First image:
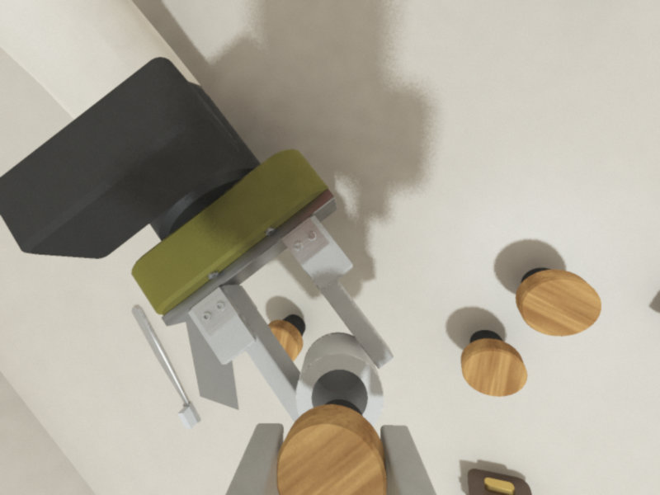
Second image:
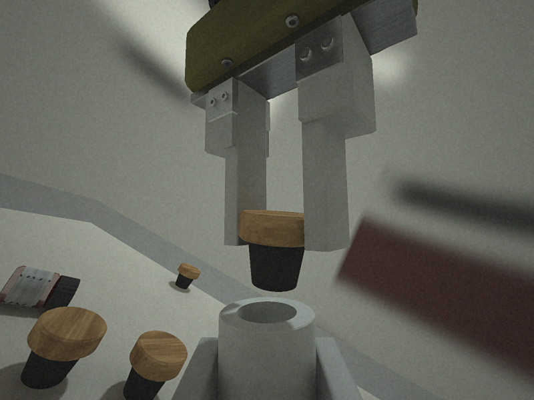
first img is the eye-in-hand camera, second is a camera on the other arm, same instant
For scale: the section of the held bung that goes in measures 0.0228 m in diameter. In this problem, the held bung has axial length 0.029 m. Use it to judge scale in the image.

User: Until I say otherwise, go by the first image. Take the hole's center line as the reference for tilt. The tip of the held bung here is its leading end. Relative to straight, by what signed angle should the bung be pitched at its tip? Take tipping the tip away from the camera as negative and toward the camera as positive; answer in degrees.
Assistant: +4°
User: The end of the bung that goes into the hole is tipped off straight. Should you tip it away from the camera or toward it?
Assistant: toward
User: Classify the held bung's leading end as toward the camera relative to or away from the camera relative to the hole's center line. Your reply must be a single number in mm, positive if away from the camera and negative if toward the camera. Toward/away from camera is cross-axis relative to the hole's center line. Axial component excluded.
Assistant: 5.2
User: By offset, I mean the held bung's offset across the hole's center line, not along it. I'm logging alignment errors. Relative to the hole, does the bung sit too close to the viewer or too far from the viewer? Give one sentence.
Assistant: It sits too far from the viewer.
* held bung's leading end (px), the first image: [340, 424]
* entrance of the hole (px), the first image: [339, 397]
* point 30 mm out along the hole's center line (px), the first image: [341, 447]
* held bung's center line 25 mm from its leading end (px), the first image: [331, 470]
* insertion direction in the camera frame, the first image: [0.01, 0.02, 1.00]
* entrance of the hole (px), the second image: [266, 311]
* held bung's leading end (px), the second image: [274, 282]
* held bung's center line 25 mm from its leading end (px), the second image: [278, 222]
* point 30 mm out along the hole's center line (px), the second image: [266, 233]
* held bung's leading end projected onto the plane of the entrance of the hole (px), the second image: [274, 307]
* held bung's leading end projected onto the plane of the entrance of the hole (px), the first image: [339, 410]
